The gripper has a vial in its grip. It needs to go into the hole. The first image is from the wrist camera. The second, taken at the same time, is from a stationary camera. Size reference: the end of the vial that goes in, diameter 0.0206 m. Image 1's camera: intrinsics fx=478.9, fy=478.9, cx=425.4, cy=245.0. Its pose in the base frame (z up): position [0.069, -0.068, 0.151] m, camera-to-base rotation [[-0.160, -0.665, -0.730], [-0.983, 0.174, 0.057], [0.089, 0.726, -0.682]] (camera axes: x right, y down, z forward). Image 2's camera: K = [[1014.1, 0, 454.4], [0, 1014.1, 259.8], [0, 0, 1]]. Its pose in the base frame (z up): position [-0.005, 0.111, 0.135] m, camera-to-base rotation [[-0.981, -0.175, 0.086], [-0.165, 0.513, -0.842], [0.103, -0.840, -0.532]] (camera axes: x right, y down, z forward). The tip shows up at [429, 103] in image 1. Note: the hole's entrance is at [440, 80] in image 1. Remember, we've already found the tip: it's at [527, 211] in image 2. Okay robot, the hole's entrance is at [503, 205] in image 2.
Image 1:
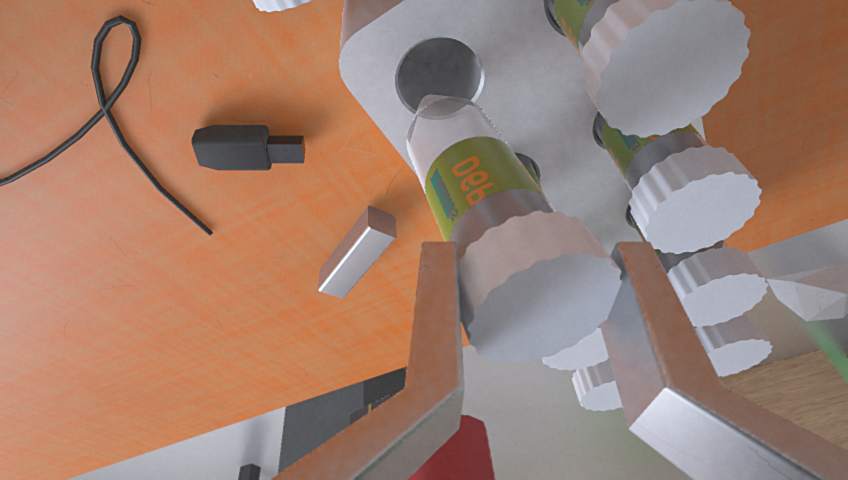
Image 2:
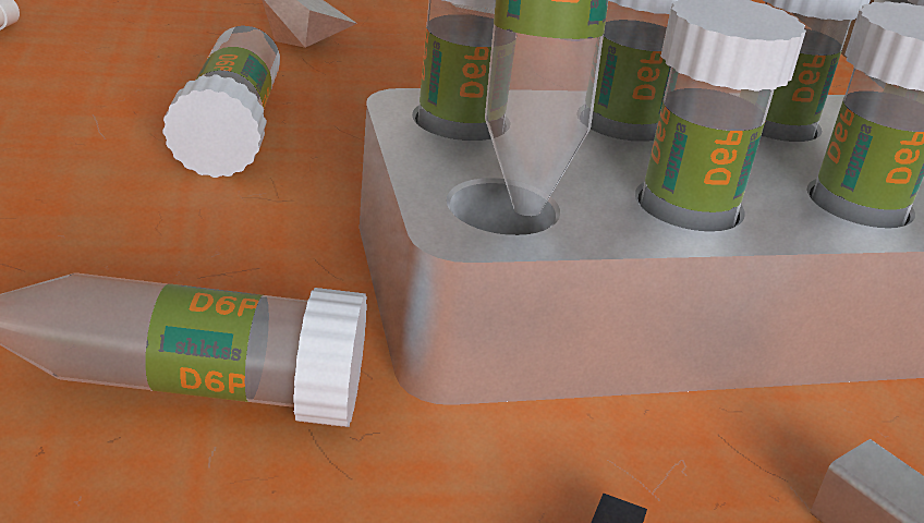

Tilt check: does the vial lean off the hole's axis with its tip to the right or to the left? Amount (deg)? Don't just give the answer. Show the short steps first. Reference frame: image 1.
Tip at [429, 103]
50 mm back along its center line: [493, 218]
If it were straight, that would be at [453, 237]
The difference has a component of 42.8 px to the right
At about 5.16 px/mm, that's 42.8 / 5.16 = 8.3 mm
Its tail end leans asin(8.3 / 50) = 10° that way, so its tip points to the left
Final answer: left, 10°

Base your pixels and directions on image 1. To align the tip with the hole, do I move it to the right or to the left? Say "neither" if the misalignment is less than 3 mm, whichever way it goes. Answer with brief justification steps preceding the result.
Tip at [429, 103], hole at [440, 80]
Gap along the axis ≈ 1.6 mm
Pushed straight in, it lands at [428, 100]
Its miss has a component of 14.7 px to the left
Scale that way ≈ 3.78 px/mm
Offset = 14.7 / 3.78 = 3.9 mm
Final answer: right

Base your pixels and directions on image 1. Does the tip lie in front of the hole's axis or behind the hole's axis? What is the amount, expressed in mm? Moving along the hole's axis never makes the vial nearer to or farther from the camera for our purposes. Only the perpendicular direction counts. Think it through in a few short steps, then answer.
Image 1: tip at [429, 103], hole at [440, 80]
Image 2: tip at [527, 211], hole at [503, 205]
Let g be the gap along the axis, d the offset away from image 1's camera, and s the offset to the right in image 1
s ≈ -3.9 mm
In image 1 it looks 5.0 mm out along the axis: 0.48 g + 0.88 d + 0.03 s = 5.0
In image 2 it looks -0.6 mm out along the axis: 0.88 g - 0.01 d + 0.48 s = -0.6
Solving: g = 1.5 mm, d = 5.0 mm
Final answer: behind, 5.0 mm

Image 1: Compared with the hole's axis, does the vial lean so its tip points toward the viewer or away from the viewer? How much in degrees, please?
away, 2°
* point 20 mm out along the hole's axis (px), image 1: [449, 122]
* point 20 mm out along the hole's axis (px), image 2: [516, 116]
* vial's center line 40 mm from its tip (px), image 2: [550, 9]
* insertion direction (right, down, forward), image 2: [-0.10, 0.84, 0.53]
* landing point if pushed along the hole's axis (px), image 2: [526, 218]

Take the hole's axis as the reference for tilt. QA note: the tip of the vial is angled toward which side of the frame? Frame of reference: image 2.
Right

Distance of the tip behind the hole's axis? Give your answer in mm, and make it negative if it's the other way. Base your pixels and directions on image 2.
-4.0

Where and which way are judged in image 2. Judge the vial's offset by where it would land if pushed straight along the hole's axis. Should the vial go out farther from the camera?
Yes

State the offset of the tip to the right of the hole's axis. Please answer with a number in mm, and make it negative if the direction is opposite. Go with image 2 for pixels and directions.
5.0
